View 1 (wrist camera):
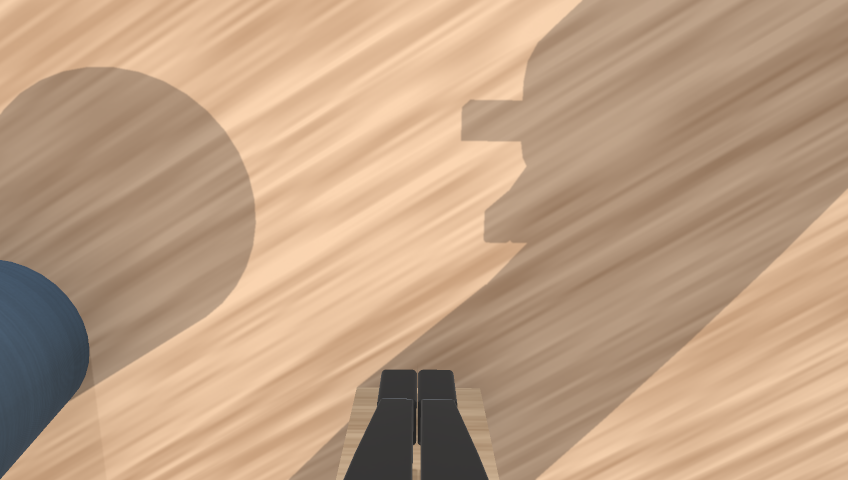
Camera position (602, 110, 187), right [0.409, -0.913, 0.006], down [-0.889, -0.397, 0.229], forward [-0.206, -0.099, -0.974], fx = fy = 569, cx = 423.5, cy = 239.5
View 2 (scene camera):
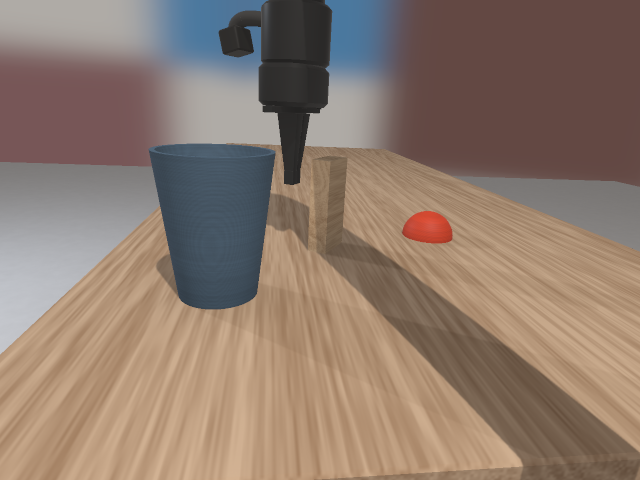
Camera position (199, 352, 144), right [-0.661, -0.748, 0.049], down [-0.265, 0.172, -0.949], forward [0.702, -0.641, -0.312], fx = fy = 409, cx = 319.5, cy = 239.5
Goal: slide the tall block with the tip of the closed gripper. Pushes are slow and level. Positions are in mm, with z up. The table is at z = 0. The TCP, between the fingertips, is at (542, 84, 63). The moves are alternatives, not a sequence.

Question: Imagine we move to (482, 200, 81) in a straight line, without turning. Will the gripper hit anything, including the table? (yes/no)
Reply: yes

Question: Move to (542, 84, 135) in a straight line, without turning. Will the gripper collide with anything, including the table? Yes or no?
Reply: No

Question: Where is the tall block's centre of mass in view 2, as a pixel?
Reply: (327, 203)

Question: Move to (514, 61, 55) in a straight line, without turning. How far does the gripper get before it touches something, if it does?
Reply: About 27 mm

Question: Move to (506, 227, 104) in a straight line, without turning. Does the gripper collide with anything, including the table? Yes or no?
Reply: Yes
